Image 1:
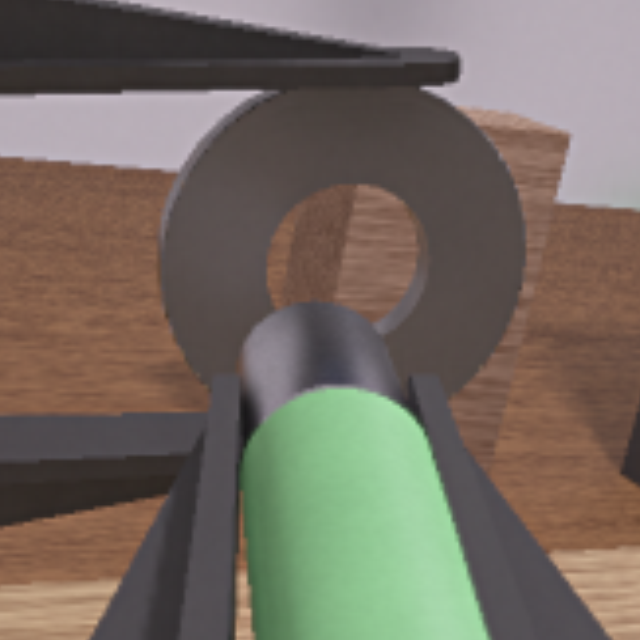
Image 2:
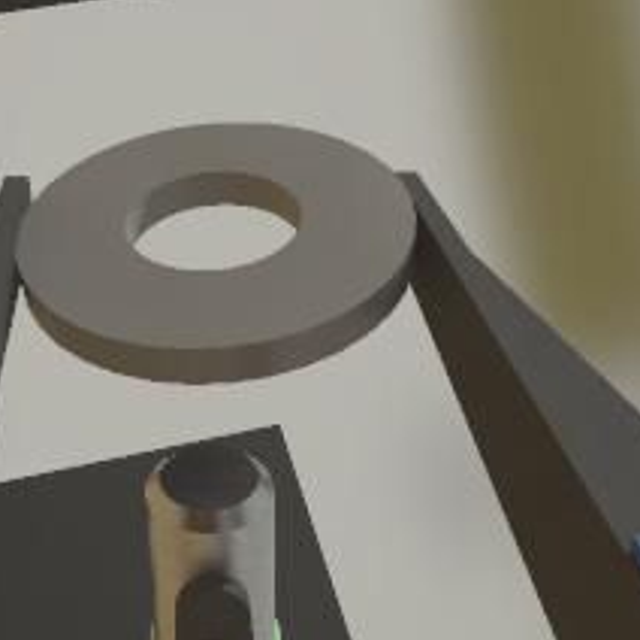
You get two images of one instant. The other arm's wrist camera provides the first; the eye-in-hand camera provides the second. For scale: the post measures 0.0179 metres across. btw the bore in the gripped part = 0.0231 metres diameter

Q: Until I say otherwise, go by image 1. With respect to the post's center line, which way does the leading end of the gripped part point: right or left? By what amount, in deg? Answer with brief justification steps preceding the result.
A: Leading end at (348, 266)
10 mm back along its center line: (331, 249)
If it were straight, that would be at (340, 244)
The difference has a component of 10.3 px left
At about 6.97 px/mm, that's 10.3 / 6.97 = 1.5 mm
Its back end leans asin(1.5 / 10) = 9° that way, so its leading end points right
Answer: Right, 9 degrees

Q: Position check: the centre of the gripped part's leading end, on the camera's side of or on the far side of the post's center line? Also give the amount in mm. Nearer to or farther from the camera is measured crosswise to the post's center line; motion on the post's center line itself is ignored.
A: 0.0 mm

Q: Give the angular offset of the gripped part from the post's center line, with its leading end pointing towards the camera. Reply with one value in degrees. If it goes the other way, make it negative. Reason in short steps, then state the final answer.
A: Leading end at (348, 266)
10 mm back along its center line: (331, 249)
If it were straight, that would be at (340, 244)
The difference has a component of 1.3 px away from the camera
At about 6.61 px/mm, that's 1.3 / 6.61 = 0.2 mm
Its back end leans asin(0.2 / 10) = 1° that way, so its leading end points towards the camera
Answer: 1

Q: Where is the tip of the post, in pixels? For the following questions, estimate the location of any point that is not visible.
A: (312, 366)

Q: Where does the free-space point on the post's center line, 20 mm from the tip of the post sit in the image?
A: (298, 308)

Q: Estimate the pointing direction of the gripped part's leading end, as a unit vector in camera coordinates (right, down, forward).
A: [0.19, 0.32, -0.93]

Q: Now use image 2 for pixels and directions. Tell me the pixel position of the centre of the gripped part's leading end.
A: (216, 252)

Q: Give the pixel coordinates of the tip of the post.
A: (209, 476)

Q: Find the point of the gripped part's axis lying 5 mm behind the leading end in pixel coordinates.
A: (213, 221)

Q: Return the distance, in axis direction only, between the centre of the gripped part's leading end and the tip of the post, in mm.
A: 30.3 mm

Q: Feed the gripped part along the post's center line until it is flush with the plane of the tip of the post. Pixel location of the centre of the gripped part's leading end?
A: (222, 441)

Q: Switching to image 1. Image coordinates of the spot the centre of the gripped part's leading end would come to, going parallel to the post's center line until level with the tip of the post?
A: (377, 348)
